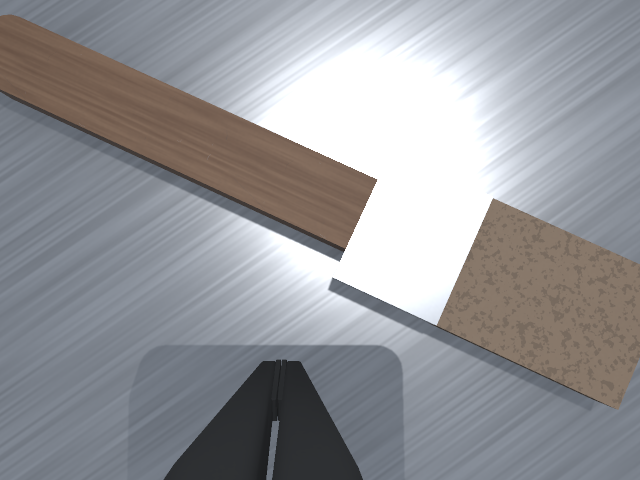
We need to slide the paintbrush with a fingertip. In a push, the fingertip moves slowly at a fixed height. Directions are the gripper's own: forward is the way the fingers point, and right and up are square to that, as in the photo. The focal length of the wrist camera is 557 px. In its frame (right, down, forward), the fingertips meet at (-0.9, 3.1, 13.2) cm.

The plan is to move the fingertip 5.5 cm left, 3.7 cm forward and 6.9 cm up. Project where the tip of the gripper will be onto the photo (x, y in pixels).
(63, 52)

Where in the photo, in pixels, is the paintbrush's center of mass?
(344, 210)

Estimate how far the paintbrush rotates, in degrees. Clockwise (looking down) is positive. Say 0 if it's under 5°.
9
